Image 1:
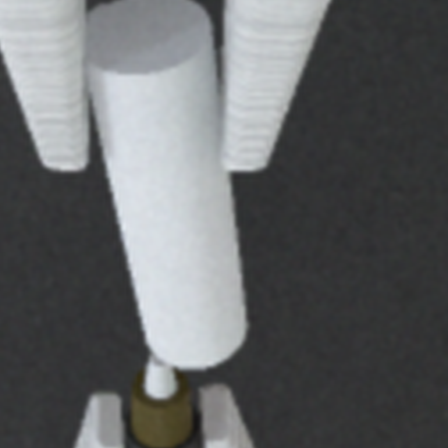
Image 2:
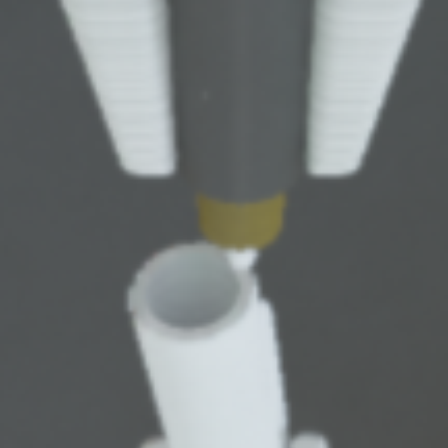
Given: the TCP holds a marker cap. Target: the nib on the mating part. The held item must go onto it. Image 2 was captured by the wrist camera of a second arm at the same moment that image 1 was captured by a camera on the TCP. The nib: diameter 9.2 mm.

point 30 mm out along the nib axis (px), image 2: (240, 402)
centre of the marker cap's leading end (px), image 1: (196, 328)
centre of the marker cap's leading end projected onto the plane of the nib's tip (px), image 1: (196, 356)
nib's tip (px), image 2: (240, 257)
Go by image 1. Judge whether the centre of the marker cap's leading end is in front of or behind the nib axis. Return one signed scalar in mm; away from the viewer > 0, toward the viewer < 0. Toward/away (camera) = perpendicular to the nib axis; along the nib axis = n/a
0.2
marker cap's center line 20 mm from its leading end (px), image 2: (214, 392)
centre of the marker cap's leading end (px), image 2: (192, 290)
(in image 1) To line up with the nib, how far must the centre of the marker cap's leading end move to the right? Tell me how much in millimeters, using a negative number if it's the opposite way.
-5.2
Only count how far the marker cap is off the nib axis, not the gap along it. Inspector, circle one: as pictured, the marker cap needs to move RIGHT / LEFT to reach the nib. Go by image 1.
Left
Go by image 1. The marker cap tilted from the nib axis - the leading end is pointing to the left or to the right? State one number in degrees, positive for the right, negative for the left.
6
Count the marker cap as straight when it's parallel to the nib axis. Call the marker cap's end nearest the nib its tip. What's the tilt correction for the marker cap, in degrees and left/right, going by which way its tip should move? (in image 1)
6° left
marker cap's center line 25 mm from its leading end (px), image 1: (174, 203)
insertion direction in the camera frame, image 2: [0.00, -0.54, -0.84]
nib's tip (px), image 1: (159, 358)
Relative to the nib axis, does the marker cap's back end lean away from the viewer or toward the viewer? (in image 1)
toward
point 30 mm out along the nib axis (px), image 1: (151, 203)
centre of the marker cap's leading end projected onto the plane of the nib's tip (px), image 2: (190, 257)
